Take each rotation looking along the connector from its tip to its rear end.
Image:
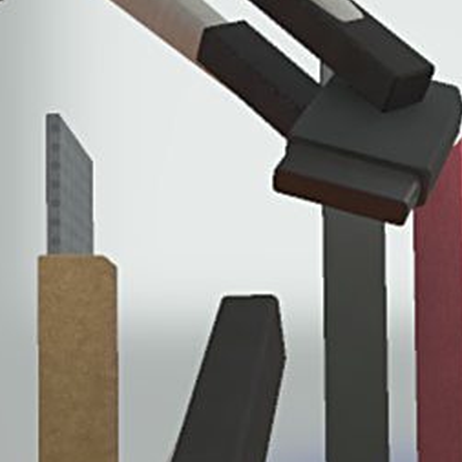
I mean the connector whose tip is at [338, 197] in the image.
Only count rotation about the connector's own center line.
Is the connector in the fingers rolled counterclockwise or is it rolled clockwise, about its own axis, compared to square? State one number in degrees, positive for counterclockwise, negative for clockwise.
12

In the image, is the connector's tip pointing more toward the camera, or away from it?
toward

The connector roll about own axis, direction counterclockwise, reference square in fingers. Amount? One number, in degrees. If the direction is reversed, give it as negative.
12
